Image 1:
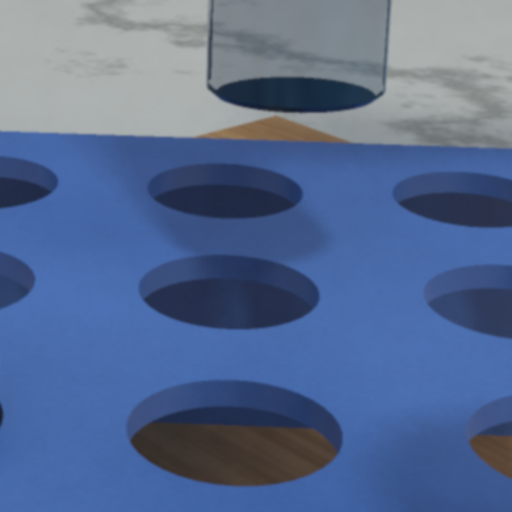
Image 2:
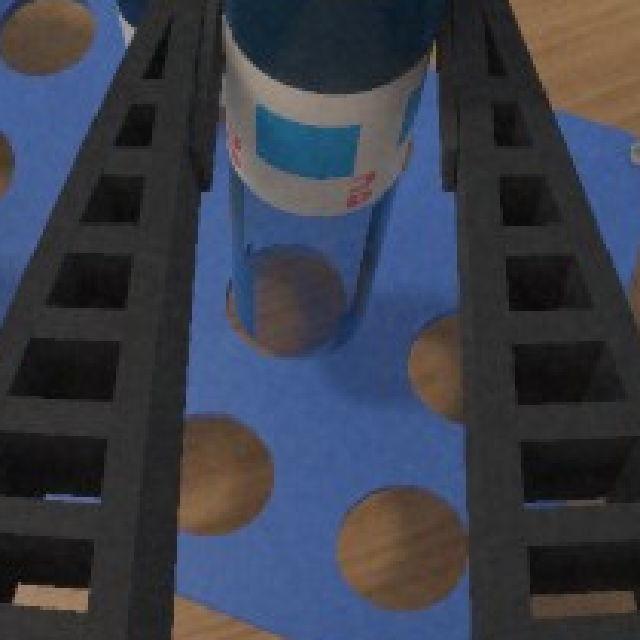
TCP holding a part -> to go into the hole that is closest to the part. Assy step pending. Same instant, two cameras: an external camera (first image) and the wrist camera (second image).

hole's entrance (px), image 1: (228, 290)
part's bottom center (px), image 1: (295, 94)
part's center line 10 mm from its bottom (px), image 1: (298, 19)
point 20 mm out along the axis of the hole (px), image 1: (236, 153)
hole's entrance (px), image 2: (286, 299)
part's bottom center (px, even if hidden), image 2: (300, 297)
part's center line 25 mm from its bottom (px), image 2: (305, 242)
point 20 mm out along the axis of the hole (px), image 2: (281, 261)
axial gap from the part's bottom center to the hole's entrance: 26 mm
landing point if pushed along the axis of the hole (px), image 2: (305, 344)
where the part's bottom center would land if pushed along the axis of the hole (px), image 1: (282, 271)
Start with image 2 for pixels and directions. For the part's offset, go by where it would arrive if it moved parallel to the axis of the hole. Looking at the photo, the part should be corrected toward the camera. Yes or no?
No
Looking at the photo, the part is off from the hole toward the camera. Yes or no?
Yes
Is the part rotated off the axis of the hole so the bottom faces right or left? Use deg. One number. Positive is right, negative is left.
-4.2
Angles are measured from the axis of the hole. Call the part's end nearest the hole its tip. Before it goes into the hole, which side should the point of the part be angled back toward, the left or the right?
It should be angled back toward the right.
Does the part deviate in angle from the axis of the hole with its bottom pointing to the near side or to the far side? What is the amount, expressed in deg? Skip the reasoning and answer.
0.9 degrees to the far side
